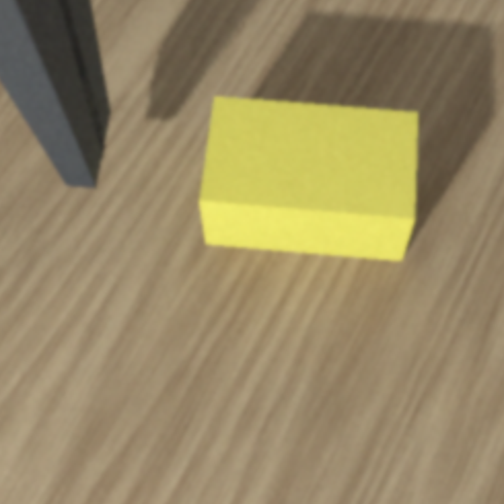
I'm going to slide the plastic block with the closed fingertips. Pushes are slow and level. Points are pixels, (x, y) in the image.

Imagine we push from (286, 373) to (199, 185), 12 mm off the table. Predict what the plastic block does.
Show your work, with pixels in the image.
In the image, it goes mostly up.
The center of mass is at (309, 179). Projected to the push's height, it's at (310, 171).
The push's line passes left of the center of mass.
Pushing up, left of the center of mass, turns it clockwise.
Answer: It slides, and turns clockwise by about 30° (seen from above).
